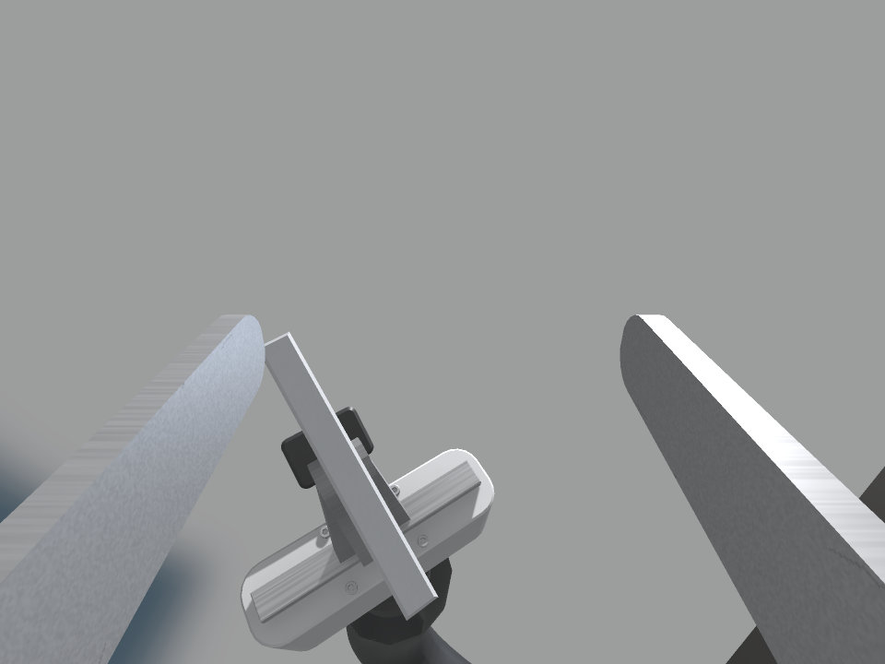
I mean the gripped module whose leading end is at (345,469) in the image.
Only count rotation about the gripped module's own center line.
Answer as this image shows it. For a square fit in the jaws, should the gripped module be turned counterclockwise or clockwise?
Clockwise
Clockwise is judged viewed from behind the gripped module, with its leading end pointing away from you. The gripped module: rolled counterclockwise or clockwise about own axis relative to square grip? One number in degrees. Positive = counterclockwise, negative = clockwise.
-2
